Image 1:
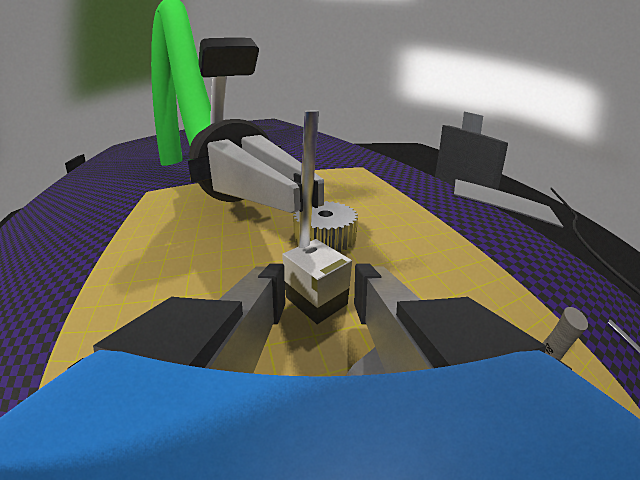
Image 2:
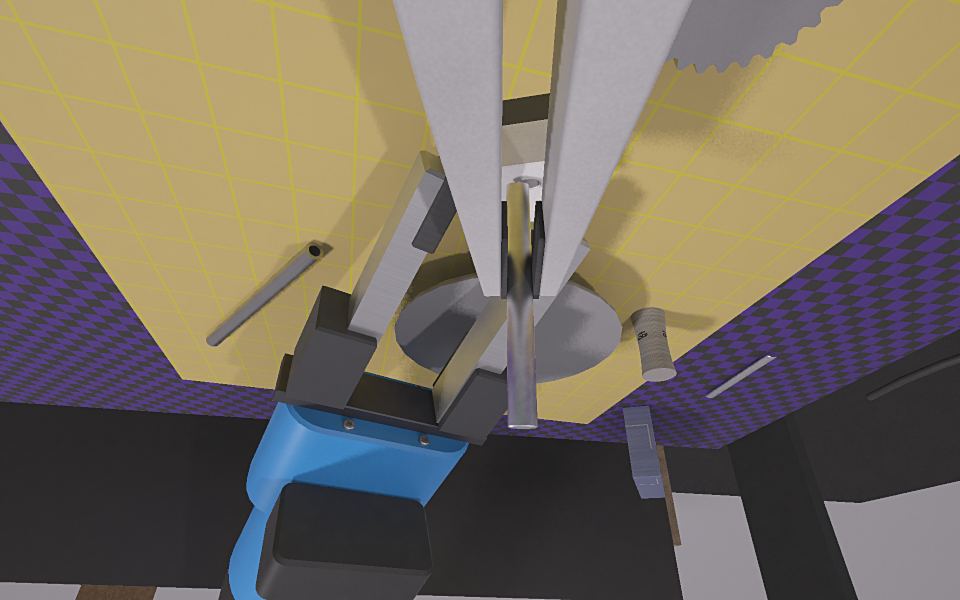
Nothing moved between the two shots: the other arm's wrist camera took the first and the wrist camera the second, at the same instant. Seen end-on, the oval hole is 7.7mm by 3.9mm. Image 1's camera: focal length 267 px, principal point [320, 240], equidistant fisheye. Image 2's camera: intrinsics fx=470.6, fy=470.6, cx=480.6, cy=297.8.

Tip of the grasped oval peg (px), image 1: [304, 246]
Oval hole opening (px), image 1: [311, 250]
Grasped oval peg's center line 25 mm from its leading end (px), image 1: [306, 206]
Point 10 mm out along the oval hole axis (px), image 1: [311, 234]
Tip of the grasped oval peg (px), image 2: [517, 185]
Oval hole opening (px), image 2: [527, 184]
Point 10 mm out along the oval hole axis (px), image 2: [528, 208]
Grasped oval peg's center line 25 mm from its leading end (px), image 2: [518, 255]
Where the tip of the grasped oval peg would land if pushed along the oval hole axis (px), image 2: [517, 179]
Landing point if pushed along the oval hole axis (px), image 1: [304, 249]
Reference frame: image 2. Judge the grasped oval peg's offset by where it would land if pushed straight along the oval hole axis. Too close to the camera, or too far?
Too close.
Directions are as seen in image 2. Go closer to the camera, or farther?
Farther.
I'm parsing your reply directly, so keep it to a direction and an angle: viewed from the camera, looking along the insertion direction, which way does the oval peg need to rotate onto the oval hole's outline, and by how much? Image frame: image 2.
counterclockwise 9°
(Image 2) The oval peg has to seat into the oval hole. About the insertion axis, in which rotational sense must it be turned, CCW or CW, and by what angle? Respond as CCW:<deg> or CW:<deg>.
CCW:9
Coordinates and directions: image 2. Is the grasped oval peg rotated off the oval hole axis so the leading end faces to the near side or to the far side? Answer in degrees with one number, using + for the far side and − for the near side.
-6
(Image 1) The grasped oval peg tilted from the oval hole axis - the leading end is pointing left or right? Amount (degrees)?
3 deg left
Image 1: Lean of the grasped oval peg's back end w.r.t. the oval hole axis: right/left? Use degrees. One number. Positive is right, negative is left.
3
